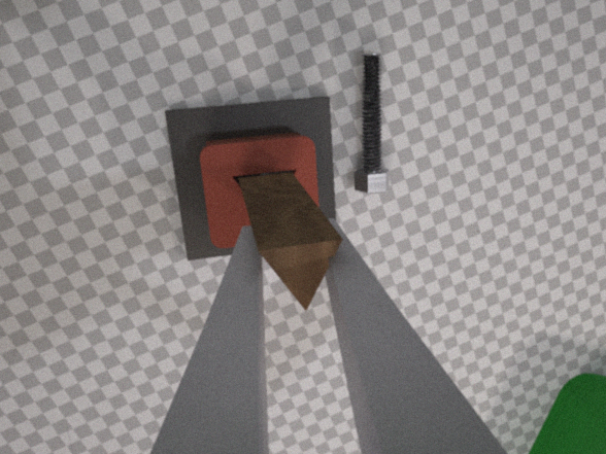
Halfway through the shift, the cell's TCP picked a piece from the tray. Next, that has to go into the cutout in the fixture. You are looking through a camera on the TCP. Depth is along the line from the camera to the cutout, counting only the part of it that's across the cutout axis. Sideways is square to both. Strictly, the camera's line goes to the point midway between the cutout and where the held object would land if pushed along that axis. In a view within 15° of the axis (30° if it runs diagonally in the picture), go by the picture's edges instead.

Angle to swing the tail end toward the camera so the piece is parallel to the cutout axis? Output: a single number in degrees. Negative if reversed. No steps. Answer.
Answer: 1
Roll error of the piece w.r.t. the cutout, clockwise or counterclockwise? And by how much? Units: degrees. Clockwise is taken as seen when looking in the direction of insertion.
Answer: 0°
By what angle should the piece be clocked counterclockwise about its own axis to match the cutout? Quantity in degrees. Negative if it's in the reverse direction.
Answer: 0
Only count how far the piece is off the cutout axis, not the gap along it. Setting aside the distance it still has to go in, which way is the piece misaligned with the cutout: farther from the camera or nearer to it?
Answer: Nearer
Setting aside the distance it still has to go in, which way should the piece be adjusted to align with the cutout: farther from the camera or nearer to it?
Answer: Farther
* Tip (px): (266, 190)
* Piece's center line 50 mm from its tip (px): (281, 220)
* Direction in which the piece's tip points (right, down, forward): [-0.19, -0.29, 0.94]
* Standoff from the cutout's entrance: 5 mm
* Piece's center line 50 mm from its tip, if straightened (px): (280, 219)
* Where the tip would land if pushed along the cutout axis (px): (265, 188)
